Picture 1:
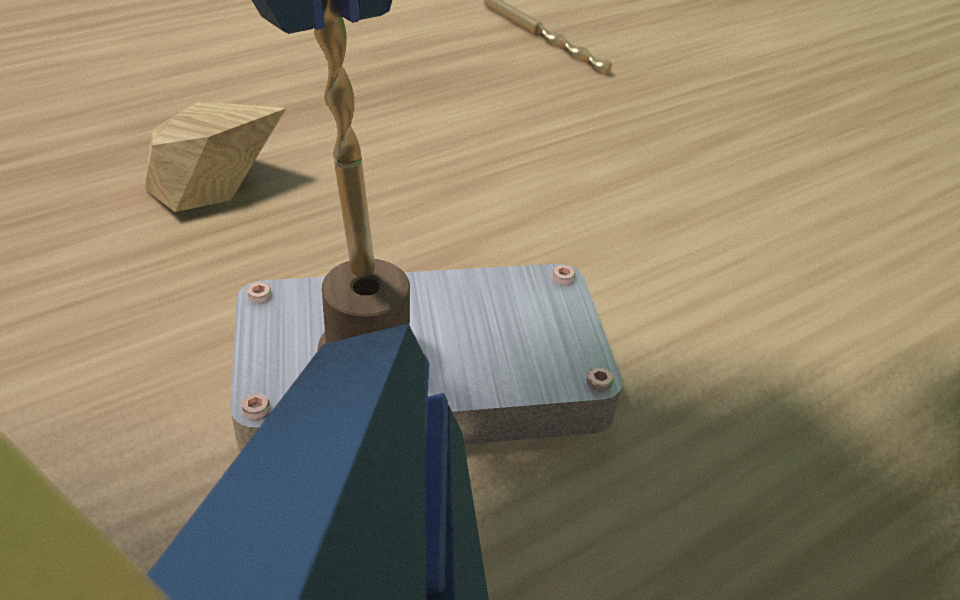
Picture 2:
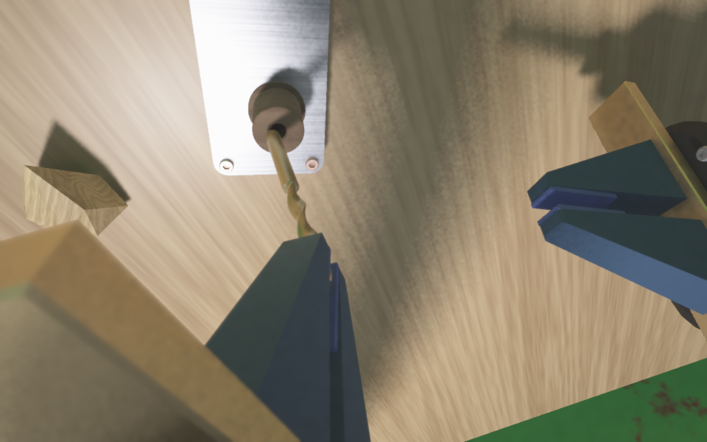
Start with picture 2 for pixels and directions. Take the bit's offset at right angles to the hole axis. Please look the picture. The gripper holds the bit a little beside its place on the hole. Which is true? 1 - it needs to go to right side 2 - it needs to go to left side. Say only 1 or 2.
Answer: 1

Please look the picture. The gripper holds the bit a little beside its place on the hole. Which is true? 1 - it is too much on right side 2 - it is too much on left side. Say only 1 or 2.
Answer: 2

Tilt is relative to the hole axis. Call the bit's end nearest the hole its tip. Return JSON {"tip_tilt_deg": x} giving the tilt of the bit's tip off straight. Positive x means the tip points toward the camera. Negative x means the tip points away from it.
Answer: {"tip_tilt_deg": 4}

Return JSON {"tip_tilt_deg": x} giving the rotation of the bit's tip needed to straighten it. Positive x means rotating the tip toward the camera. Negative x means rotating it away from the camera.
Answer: {"tip_tilt_deg": -4}

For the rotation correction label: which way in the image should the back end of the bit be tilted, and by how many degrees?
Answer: Left, 9°
